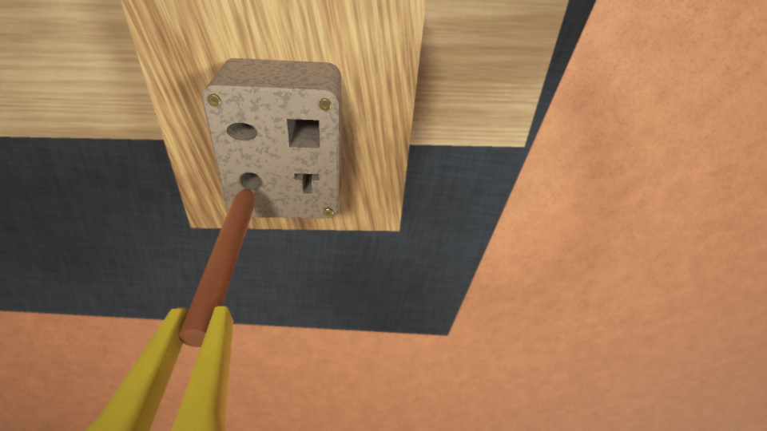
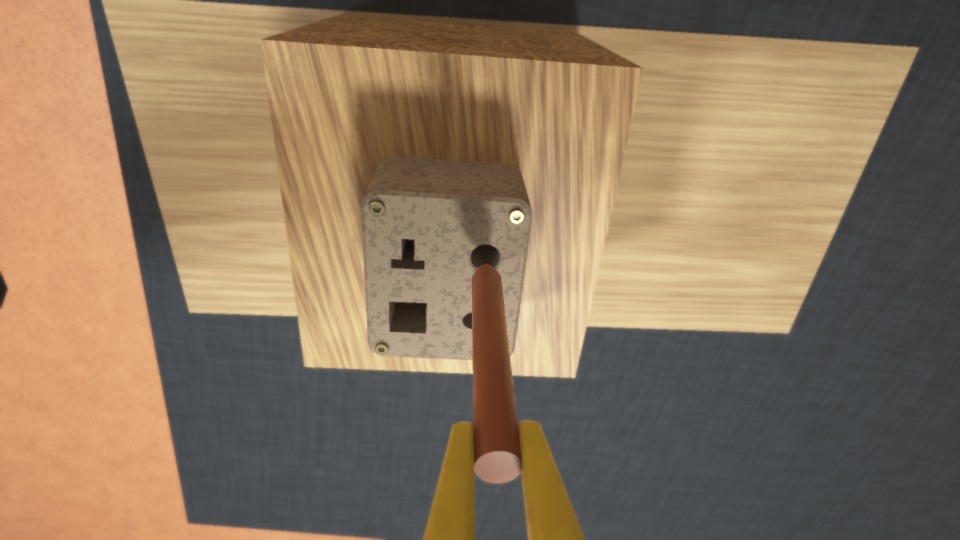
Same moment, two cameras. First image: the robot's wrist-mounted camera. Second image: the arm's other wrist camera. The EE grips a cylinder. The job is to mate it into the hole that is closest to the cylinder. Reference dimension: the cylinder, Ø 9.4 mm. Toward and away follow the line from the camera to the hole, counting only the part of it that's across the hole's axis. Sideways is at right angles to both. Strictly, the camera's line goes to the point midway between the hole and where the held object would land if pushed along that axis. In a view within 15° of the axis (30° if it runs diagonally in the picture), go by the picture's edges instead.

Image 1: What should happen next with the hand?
It's lined up and straight, so push it straight in.
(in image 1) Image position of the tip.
[247, 193]
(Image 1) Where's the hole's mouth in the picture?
[250, 182]
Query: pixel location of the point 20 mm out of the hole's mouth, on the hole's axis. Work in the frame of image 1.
[241, 208]
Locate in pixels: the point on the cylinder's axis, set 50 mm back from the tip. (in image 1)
[217, 275]
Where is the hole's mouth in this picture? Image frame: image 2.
[485, 258]
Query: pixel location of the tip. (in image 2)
[485, 271]
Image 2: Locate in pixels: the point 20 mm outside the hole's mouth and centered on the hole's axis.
[487, 290]
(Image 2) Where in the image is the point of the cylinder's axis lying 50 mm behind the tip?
[492, 376]
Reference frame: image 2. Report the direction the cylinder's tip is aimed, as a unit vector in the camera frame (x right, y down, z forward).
[-0.02, -0.50, 0.86]
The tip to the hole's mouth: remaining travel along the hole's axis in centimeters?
0.87 cm
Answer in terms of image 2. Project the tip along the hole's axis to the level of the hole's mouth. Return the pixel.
[485, 258]
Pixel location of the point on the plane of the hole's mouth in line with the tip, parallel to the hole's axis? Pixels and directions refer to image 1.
[251, 182]
